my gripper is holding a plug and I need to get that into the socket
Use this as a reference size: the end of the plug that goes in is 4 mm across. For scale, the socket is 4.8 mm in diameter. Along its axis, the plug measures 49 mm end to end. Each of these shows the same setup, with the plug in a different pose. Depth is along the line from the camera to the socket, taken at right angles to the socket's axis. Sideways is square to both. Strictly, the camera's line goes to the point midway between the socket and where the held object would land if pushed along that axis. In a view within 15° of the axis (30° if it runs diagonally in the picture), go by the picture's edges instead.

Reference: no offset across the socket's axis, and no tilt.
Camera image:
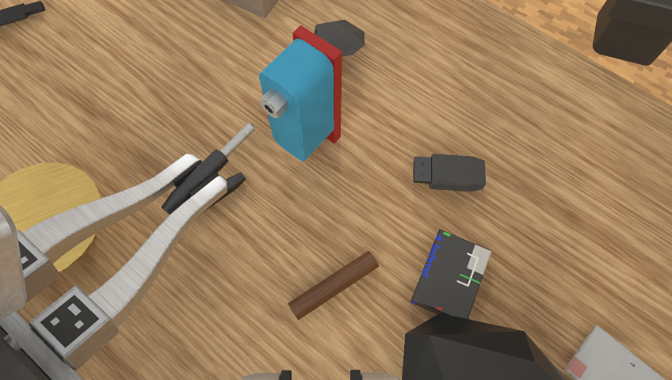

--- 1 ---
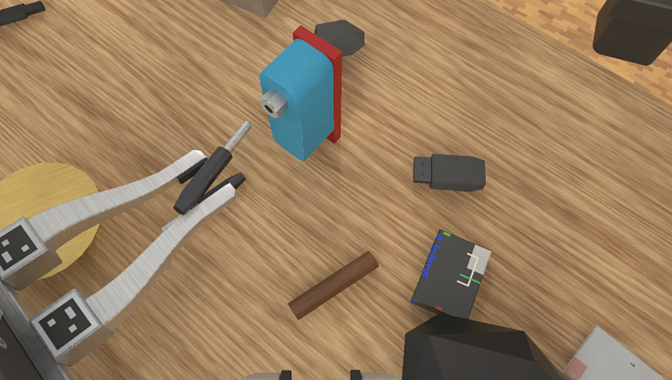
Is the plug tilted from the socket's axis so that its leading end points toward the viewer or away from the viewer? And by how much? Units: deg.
Away, 15°
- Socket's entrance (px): [268, 109]

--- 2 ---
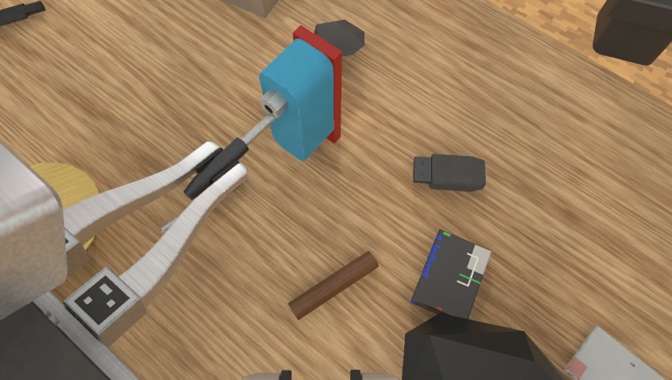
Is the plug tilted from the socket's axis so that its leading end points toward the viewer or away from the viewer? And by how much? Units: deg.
Toward, 1°
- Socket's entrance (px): [268, 109]

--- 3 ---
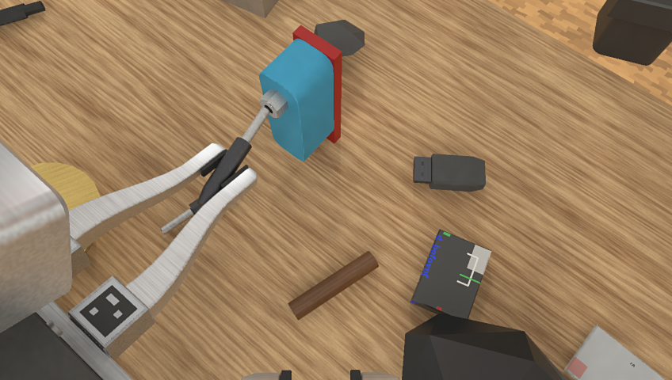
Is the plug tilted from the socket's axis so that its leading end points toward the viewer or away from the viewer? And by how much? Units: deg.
Away, 5°
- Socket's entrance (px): [268, 109]

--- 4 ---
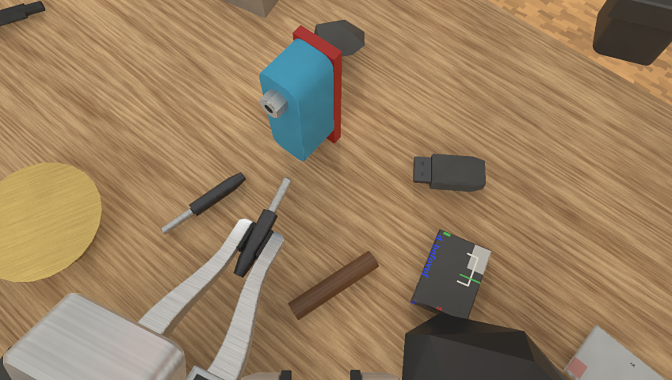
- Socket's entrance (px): [268, 109]

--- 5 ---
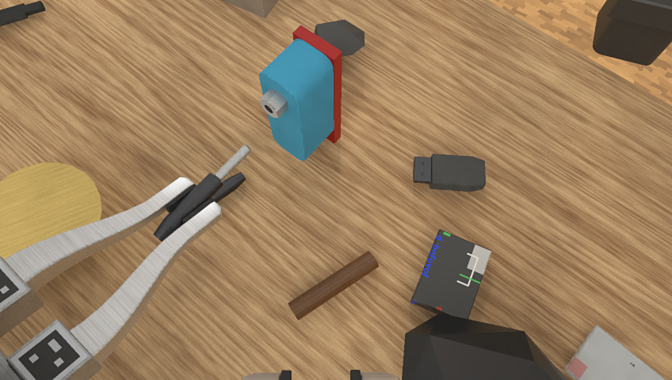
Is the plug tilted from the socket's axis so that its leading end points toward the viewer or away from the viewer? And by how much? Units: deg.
0°
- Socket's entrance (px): [268, 109]
